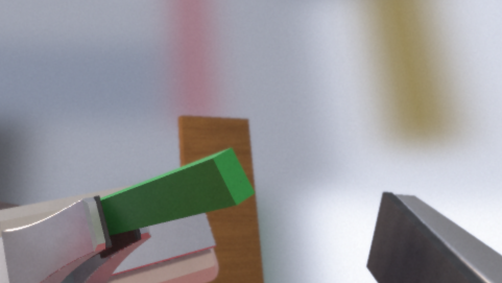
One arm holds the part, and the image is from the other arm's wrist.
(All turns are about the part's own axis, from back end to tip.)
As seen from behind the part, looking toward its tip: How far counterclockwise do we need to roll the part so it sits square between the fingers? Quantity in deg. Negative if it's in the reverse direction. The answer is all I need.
15
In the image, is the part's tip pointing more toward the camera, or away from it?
toward
